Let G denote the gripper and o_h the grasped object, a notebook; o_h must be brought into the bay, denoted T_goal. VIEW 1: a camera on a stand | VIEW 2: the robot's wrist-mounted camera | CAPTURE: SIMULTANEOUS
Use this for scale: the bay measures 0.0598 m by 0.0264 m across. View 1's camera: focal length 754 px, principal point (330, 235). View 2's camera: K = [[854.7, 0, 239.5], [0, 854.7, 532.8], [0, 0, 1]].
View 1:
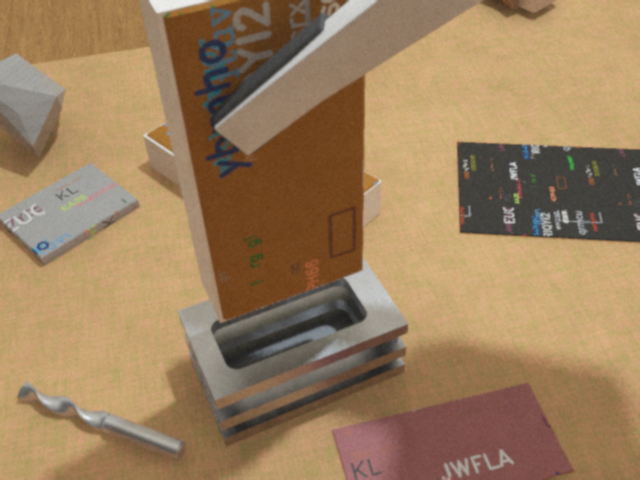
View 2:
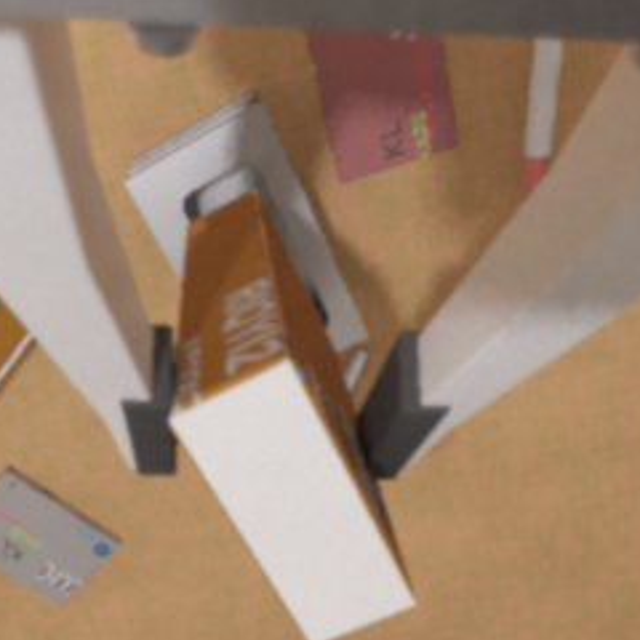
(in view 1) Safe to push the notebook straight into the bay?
Yes. It's lined up and straight, so guide it straight in.
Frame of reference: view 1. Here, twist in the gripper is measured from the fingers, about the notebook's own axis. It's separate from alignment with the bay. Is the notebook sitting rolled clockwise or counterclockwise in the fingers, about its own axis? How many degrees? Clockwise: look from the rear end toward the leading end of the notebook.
counterclockwise, 29.6 degrees
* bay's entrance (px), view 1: (289, 320)
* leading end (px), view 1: (283, 275)
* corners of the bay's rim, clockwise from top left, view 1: (207, 323), (342, 273), (371, 318), (229, 373)
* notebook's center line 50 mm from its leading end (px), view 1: (273, 173)
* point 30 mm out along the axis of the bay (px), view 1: (284, 270)
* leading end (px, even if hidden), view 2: (264, 295)
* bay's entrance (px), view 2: (258, 265)
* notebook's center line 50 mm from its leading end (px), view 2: (275, 362)
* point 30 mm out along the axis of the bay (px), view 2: (263, 296)
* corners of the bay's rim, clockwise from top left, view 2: (176, 199), (253, 156), (334, 326), (263, 361)
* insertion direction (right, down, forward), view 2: [-0.03, -0.56, 0.83]
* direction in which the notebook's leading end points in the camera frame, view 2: [-0.03, -0.56, 0.83]
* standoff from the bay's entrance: 27.5 mm
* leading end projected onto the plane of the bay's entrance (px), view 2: (259, 267)
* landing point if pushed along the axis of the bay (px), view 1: (288, 321)
